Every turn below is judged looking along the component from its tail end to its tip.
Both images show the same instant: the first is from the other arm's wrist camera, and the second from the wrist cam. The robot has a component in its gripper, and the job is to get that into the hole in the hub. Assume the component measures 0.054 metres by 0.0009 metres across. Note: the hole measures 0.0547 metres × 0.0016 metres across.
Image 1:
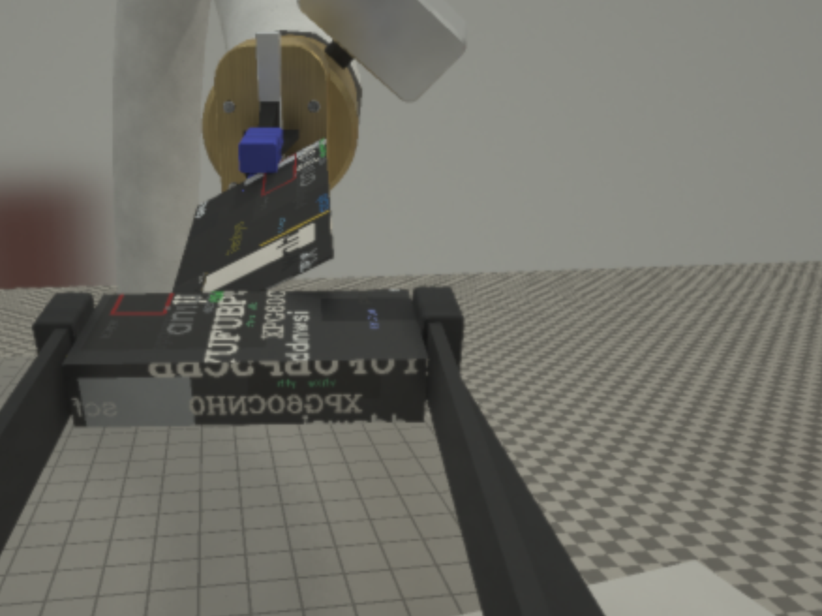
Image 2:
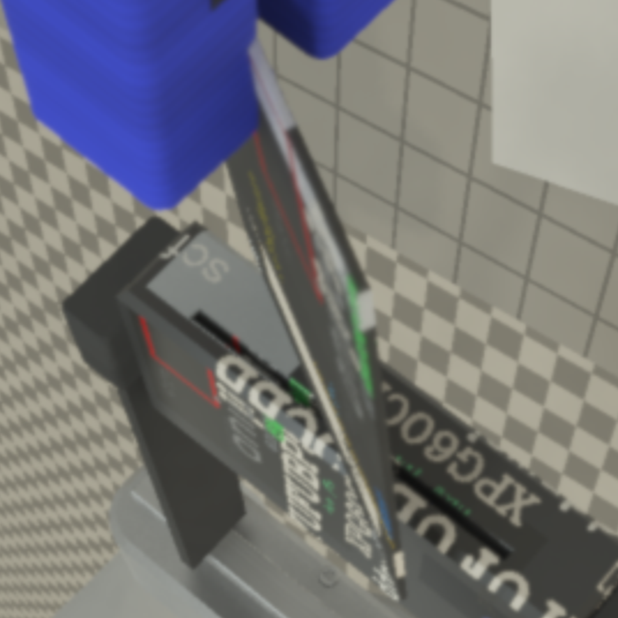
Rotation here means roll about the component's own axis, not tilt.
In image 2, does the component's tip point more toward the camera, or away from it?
Away
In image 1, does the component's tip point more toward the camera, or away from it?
Toward
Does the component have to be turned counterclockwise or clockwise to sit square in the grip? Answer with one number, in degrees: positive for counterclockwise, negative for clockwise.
28
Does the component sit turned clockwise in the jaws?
Yes
